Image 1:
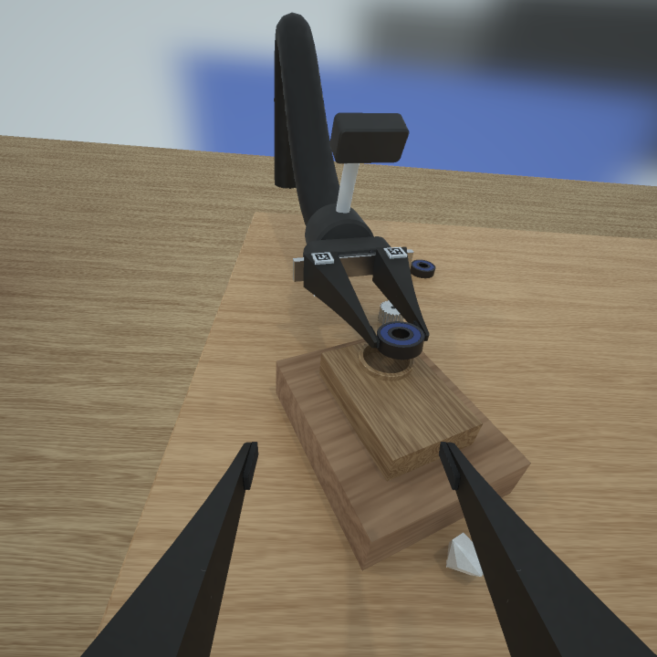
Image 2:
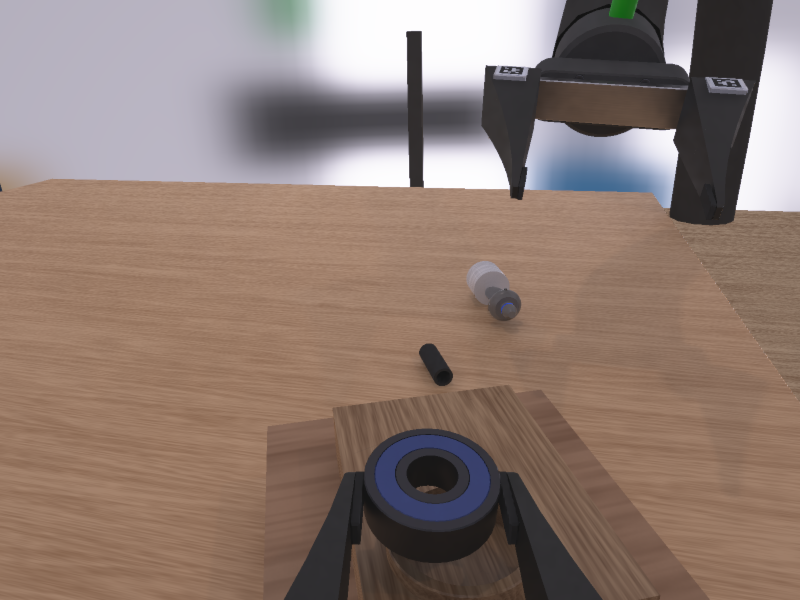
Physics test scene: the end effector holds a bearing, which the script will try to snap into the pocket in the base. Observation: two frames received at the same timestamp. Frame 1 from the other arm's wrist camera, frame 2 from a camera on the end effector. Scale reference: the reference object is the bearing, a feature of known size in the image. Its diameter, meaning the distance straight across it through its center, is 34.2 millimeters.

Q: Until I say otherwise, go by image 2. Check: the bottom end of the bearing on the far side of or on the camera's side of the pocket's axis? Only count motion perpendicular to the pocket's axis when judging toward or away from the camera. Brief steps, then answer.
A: Image 2: lower end at (429, 504), pocket at (462, 530)
Image 1: lower end at (399, 345), pocket at (386, 356)
Let g be the gap along the axis, d the offset away from image 2's camera, and s the offset to the right in image 2
s ≈ -8.7 mm
In image 2 it looks 5.6 mm out along the axis: 0.71 g + 0.7 d + 0.03 s = 5.6
In image 1 it looks 10.1 mm out along the axis: 0.76 g - 0.59 d - 0.28 s = 10.1
Solving: g = 9.3 mm, d = -1.0 mm
Answer: Camera's side

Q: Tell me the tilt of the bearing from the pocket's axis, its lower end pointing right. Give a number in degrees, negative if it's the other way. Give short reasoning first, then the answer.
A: Lower end at (429, 504)
10 mm back along its center line: (432, 476)
If it were straight, that would be at (429, 473)
The difference has a component of 2.8 px right
At about 3.99 px/mm, that's 2.8 / 3.99 = 0.7 mm
Its top leans asin(0.7 / 10) = 4° that way, so its lower end points left
Answer: -4

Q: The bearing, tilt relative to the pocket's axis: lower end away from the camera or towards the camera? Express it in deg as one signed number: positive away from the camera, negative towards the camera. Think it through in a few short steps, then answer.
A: If it were straight, the bearing would be seen about 48° from end-on
It's seen about 42° from end-on
Its top leans 48 - 42 = 6° towards the camera, so its lower end points away from the camera
Answer: 6

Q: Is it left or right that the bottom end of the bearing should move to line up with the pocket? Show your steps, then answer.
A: Lower end at (429, 504), pocket at (462, 530)
Gap along the axis ≈ 9.2 mm
Pushed straight in, it lands at (430, 532)
Its miss has a component of 32.8 px left
Scale that way ≈ 3.79 px/mm
Offset = 32.8 / 3.79 = 8.7 mm
Answer: Right

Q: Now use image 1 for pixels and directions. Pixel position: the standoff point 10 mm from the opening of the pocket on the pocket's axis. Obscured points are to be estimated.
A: (388, 346)

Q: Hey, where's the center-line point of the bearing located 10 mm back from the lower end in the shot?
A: (400, 334)

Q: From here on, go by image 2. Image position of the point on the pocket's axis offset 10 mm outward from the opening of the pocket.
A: (463, 500)

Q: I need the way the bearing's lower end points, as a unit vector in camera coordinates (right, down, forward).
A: [-0.03, 0.87, 0.48]

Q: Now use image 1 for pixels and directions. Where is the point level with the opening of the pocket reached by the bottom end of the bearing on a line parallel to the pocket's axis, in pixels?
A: (396, 355)

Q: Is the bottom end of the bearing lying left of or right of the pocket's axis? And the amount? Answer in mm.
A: Right, 7.3 mm

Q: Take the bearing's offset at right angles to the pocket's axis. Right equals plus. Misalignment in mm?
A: 7.3 mm
